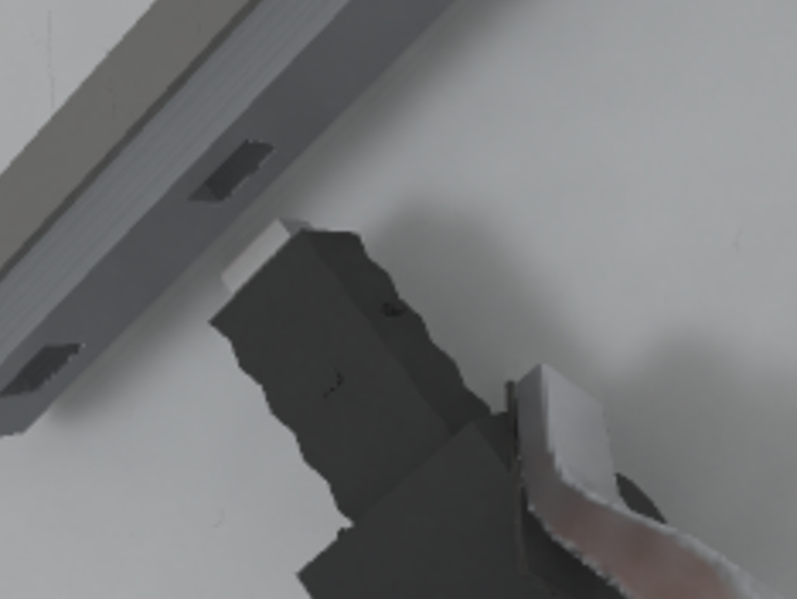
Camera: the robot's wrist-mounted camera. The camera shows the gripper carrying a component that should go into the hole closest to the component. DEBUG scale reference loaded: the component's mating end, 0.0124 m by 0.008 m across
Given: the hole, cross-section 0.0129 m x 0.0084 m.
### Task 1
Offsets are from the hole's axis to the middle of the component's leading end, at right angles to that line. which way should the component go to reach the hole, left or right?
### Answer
right
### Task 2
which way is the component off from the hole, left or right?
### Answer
left
